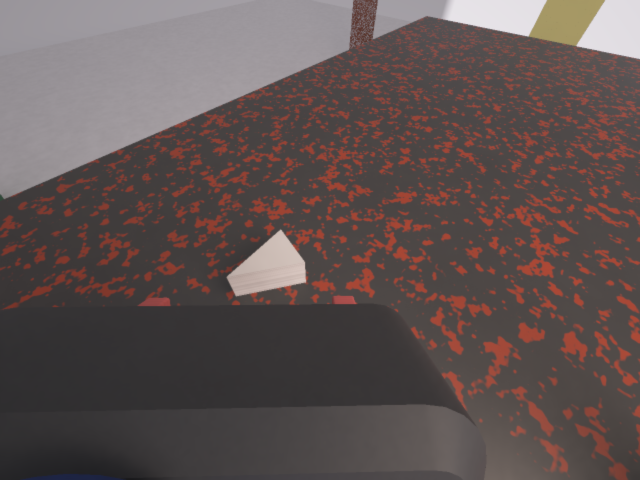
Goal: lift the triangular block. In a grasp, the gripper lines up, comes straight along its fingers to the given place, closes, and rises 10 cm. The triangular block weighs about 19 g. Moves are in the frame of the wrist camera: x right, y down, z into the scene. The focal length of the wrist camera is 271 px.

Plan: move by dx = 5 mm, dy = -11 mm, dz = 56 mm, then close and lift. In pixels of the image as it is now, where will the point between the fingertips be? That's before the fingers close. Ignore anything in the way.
(279, 268)

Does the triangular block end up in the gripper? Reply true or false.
true

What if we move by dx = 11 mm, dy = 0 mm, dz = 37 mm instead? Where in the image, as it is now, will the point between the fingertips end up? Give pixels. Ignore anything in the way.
(285, 290)

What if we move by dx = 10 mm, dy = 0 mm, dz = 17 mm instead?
(278, 296)

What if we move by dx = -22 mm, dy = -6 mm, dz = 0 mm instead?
(206, 291)

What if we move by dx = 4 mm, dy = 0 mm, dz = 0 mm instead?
(259, 304)
